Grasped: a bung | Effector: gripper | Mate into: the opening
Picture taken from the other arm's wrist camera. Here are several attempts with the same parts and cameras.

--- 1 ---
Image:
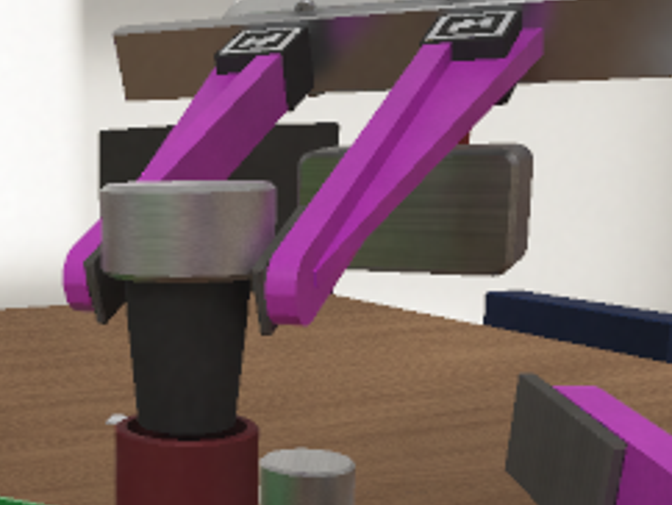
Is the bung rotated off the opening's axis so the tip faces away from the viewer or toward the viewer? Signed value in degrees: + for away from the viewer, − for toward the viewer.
0

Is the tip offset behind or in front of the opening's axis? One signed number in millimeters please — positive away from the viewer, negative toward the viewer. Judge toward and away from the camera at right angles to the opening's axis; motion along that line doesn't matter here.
0

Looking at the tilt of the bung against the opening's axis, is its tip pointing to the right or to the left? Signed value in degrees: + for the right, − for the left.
0
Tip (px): (186, 422)
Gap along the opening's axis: 1 mm

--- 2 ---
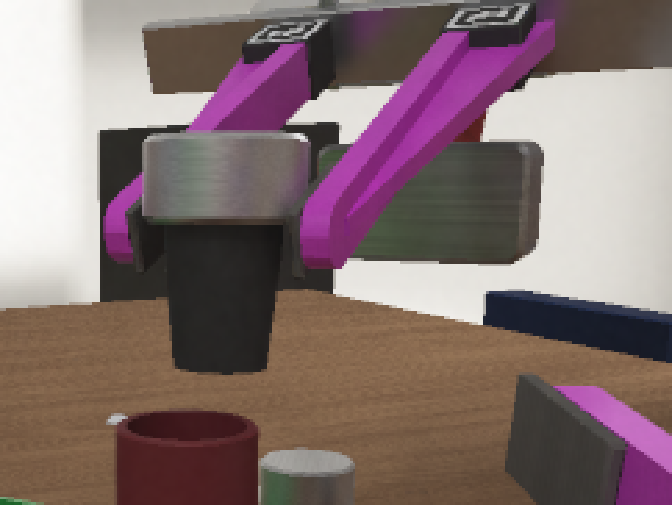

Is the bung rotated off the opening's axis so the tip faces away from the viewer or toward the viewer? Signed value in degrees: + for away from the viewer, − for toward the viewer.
-3

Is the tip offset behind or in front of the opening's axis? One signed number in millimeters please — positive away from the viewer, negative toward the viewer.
11

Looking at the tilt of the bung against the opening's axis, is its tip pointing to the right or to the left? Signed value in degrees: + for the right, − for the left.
-1
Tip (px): (219, 366)
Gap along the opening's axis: 8 mm

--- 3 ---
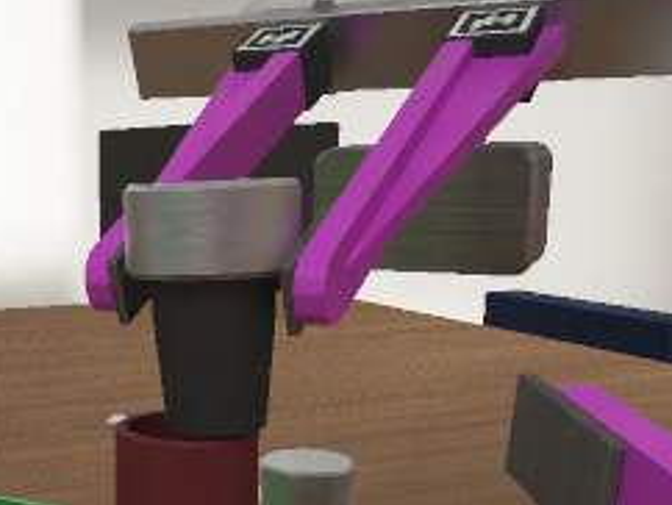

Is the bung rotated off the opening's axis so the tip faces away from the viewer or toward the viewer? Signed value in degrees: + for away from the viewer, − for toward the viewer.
-1

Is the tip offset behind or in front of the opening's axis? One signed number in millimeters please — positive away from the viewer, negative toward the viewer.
-3

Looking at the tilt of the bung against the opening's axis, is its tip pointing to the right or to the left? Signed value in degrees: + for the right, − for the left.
2
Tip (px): (216, 425)
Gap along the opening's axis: 1 mm

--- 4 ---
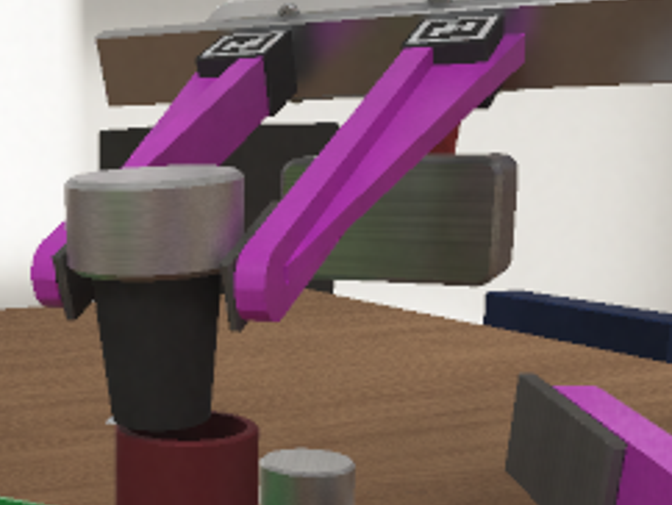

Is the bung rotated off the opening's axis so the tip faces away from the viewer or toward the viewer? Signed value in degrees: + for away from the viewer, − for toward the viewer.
4

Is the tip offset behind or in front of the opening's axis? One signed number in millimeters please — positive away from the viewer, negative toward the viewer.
-3

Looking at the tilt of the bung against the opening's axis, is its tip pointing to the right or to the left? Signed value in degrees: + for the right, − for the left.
2
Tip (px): (161, 415)
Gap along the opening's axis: 2 mm

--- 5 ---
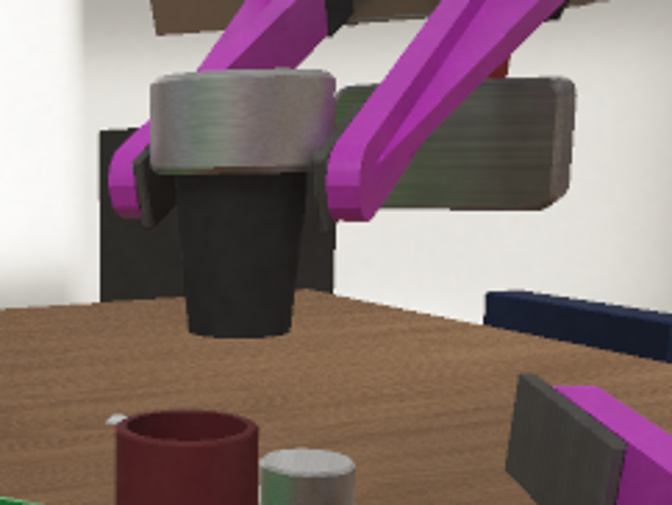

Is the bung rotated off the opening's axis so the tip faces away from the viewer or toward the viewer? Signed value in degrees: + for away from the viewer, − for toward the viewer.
0

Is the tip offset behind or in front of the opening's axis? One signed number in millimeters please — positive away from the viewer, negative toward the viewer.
-3

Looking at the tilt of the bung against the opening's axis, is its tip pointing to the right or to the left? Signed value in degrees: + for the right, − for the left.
0
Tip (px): (239, 330)
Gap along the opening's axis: 16 mm

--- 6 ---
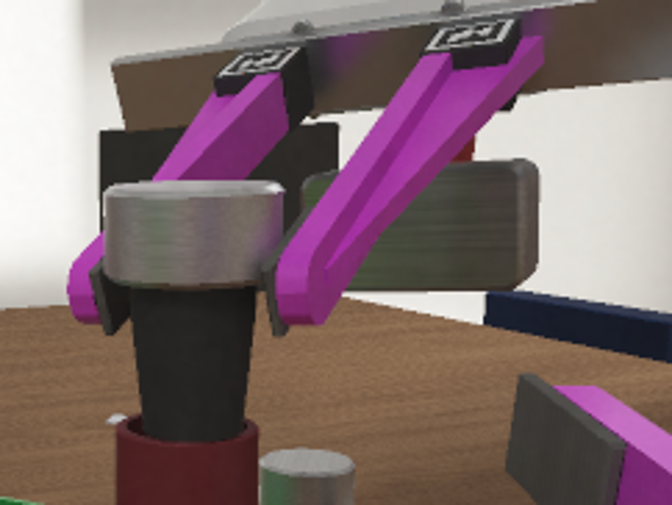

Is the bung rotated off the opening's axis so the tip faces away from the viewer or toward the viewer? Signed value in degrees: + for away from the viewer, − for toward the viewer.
2

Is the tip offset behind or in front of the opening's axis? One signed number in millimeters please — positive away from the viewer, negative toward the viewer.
-4

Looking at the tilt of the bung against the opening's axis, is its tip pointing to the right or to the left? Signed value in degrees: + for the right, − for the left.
0
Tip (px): (192, 428)
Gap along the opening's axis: 0 mm

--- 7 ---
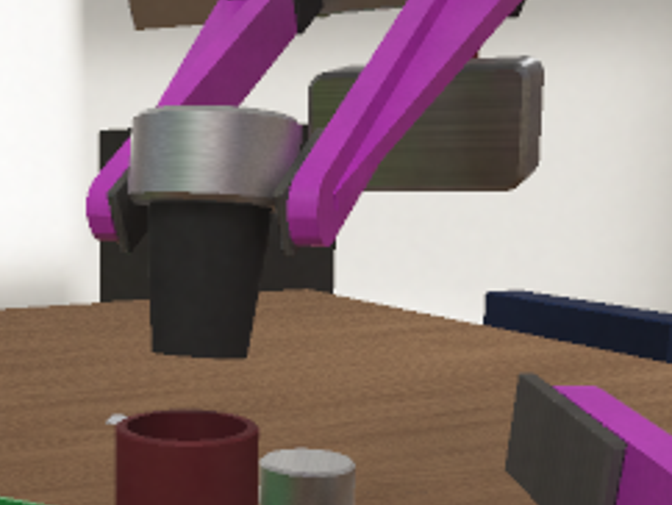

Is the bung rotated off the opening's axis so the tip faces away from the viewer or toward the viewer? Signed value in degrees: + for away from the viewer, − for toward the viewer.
-7

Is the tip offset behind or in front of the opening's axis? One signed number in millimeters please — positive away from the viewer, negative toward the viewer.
5

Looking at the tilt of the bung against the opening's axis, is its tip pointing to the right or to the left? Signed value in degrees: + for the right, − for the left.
-4
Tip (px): (199, 354)
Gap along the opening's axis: 11 mm

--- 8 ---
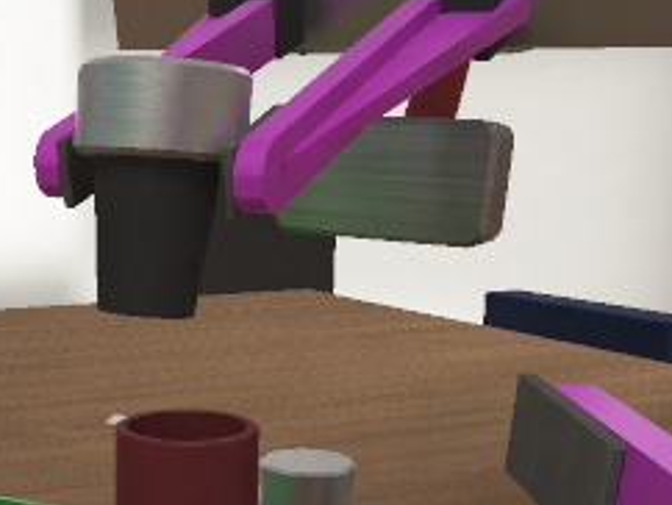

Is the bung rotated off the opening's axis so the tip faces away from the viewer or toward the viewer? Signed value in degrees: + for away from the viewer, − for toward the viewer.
-3

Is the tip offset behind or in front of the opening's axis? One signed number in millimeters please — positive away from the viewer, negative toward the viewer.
2

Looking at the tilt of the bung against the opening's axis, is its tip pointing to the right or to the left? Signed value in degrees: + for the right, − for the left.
-5
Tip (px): (145, 312)
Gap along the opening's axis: 19 mm
